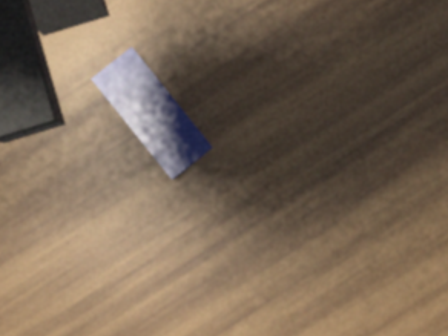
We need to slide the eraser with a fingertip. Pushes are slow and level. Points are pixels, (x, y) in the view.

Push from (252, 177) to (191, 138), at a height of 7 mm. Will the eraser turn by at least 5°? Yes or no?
No
